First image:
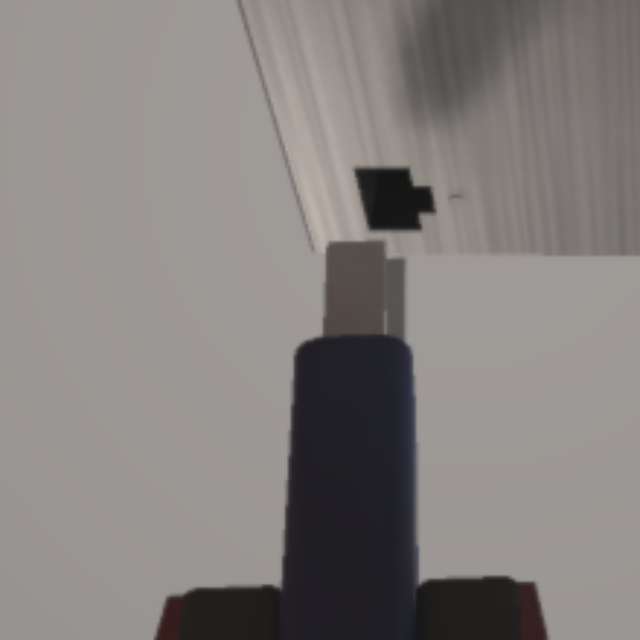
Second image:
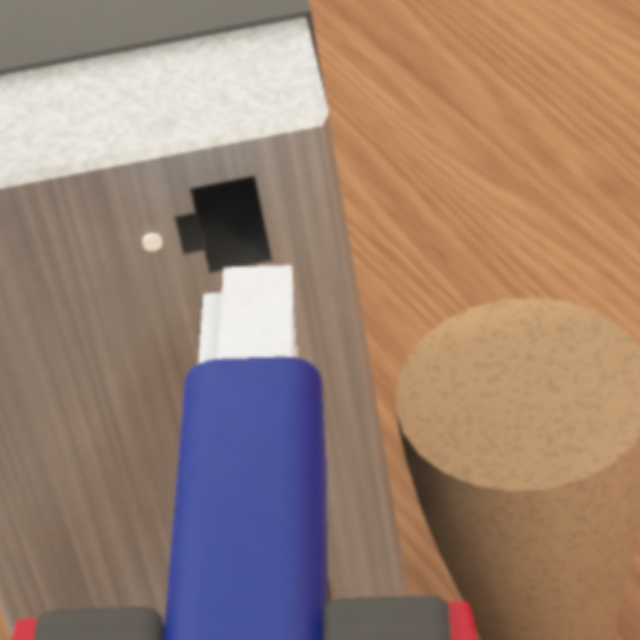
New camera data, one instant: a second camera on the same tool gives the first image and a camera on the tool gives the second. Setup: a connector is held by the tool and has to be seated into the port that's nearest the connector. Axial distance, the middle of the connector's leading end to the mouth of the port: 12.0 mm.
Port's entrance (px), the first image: (388, 200)
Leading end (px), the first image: (359, 271)
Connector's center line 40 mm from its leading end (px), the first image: (352, 597)
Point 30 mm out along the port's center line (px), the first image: (351, 410)
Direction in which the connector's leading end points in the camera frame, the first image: [-0.04, -0.73, 0.69]
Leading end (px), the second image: (261, 308)
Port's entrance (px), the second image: (231, 225)
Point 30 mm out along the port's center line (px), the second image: (263, 435)
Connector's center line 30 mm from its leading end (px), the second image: (252, 553)
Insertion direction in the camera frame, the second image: [-0.17, -0.56, 0.81]
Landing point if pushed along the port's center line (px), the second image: (248, 231)
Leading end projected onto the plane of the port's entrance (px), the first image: (374, 193)

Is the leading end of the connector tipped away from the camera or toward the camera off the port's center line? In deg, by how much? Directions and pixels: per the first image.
Away, 2 degrees

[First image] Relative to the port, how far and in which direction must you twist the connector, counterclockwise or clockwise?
Twist it 5° counterclockwise.

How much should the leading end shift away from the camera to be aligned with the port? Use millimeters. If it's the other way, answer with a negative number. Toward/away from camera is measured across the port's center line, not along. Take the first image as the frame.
1

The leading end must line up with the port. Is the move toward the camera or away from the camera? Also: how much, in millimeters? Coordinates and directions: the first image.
Away, 1 mm

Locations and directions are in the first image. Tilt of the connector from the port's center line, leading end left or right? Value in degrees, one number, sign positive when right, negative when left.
-7

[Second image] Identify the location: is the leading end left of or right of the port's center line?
Right

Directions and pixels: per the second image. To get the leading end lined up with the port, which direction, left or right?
Left
